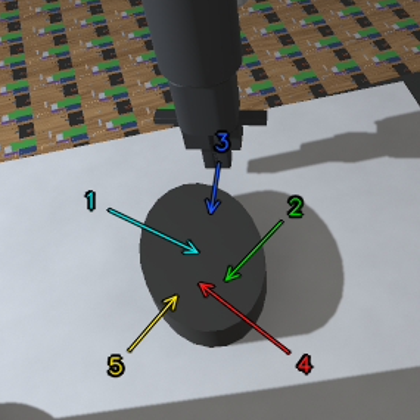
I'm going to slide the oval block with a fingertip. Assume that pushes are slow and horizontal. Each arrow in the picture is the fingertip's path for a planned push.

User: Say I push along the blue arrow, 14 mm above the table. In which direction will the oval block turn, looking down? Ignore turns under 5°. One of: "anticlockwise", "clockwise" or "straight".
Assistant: straight
